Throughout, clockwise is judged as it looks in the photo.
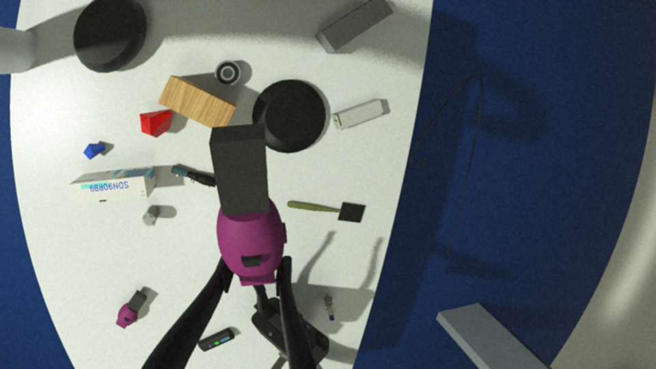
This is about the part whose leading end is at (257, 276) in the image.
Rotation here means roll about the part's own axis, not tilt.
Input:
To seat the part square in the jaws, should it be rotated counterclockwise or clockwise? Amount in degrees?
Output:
10° clockwise

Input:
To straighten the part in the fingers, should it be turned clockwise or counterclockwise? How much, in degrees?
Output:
10° clockwise
